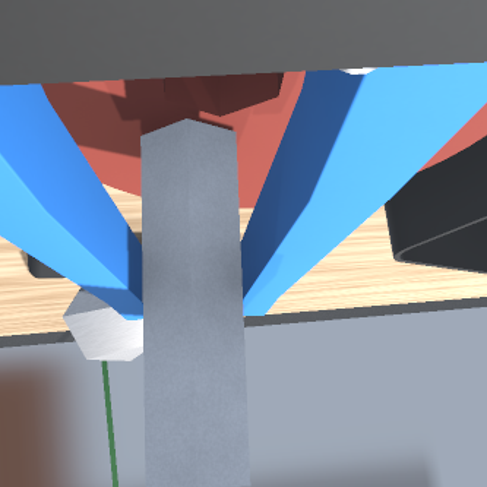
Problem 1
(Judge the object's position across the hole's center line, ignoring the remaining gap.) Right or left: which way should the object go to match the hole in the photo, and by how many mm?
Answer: Right, 10 mm
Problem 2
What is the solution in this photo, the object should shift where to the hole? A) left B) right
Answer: B
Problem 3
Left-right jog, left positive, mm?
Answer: -10 mm
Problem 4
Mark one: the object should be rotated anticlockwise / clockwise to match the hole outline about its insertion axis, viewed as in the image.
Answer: clockwise
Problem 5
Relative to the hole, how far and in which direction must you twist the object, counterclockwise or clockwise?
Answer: Twist it 2° clockwise.
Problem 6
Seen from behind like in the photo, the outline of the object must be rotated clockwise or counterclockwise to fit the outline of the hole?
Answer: clockwise
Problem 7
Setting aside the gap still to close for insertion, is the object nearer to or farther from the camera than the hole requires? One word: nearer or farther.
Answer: farther
